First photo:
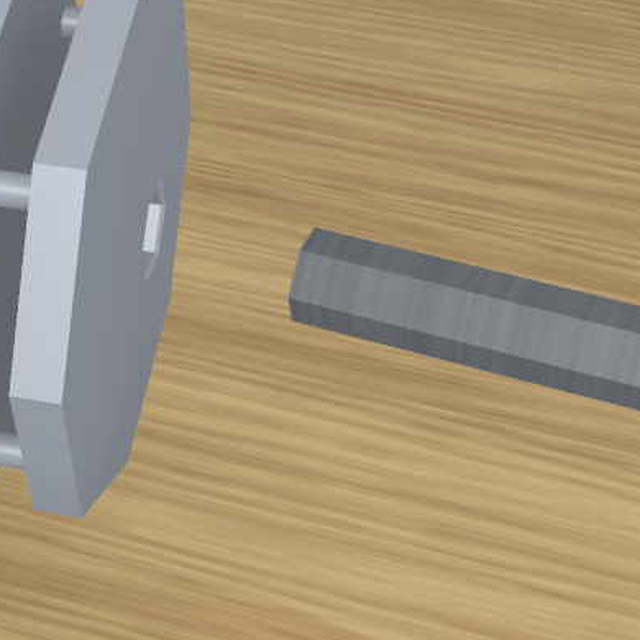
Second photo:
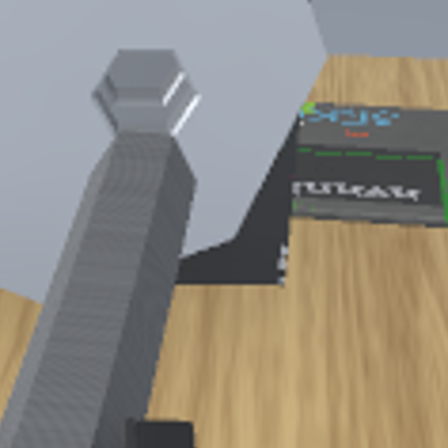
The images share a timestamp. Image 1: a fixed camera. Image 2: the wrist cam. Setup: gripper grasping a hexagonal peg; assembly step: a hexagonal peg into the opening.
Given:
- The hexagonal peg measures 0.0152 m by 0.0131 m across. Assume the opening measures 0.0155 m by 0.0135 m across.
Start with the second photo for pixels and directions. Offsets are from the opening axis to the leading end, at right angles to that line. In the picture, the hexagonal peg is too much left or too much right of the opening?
Too much left
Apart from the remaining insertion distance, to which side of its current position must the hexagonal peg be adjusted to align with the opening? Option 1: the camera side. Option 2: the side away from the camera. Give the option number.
1
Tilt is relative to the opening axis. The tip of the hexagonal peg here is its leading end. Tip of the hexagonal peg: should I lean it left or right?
Left.
